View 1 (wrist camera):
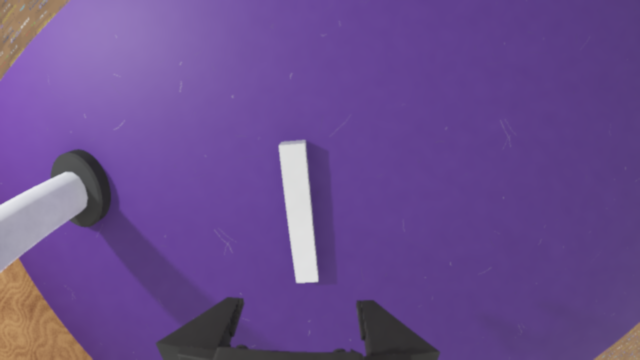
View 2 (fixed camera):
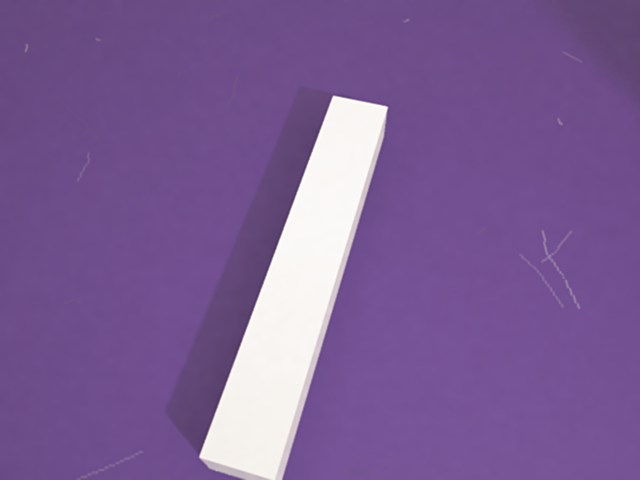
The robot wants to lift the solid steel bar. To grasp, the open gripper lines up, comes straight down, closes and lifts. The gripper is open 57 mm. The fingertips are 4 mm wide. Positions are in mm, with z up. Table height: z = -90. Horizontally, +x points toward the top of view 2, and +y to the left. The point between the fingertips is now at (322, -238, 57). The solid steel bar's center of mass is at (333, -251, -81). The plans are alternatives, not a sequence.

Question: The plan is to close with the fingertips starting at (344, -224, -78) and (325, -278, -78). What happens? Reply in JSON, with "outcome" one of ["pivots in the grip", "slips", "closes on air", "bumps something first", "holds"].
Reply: {"outcome": "holds"}

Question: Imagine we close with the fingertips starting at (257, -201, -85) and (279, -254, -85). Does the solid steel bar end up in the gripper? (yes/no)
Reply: no

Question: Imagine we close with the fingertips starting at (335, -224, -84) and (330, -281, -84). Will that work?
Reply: Yes.

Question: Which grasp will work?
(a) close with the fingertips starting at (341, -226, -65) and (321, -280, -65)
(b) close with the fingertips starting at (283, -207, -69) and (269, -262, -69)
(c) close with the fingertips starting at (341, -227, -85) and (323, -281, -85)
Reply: (c)

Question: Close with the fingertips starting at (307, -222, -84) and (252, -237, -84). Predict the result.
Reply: It slips out as the fingers close.

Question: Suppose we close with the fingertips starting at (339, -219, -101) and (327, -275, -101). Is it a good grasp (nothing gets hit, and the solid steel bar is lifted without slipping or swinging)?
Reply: No
